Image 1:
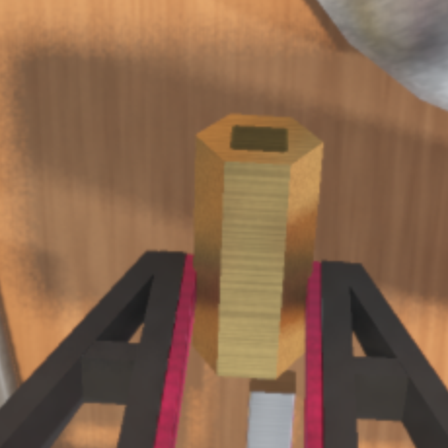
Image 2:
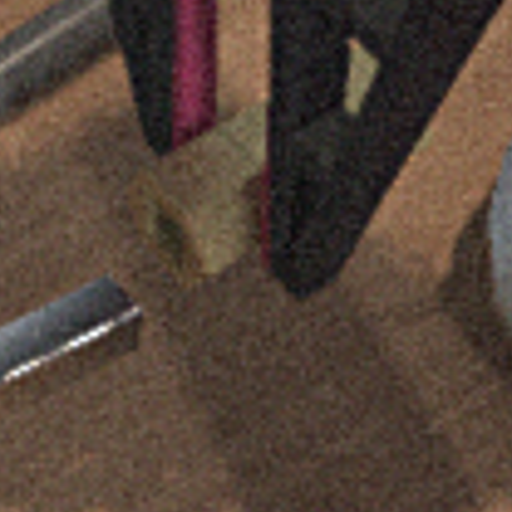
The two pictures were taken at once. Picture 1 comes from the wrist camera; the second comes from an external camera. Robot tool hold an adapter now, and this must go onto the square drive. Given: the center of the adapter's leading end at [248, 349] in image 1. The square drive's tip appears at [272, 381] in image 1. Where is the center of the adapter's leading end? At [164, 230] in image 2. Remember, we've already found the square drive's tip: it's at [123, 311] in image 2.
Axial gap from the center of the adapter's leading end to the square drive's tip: 7.5 mm
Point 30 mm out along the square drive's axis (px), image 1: [286, 177]
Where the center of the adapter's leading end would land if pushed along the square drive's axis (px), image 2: [106, 260]
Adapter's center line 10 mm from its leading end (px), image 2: [240, 186]
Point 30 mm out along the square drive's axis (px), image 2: [348, 196]

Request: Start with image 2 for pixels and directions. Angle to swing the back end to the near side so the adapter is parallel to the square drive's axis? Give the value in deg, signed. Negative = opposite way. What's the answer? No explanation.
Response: -4

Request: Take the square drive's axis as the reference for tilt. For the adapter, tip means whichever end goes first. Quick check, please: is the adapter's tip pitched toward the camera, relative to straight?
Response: No
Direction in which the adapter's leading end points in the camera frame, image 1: [-0.05, 0.82, 0.57]
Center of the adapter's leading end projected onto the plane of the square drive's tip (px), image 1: [245, 398]

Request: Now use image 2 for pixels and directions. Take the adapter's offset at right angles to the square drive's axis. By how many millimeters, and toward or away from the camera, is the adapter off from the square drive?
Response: 1.9 mm toward the camera.

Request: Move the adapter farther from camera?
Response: Yes
